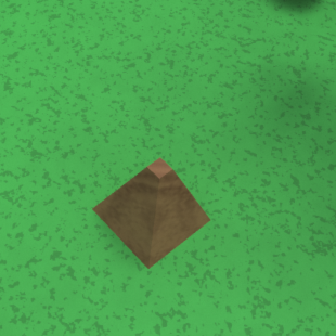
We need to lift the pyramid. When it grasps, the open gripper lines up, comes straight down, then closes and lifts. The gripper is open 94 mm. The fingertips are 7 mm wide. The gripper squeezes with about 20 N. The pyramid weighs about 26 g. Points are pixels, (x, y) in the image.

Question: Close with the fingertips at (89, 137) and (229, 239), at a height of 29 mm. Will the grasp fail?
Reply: No.
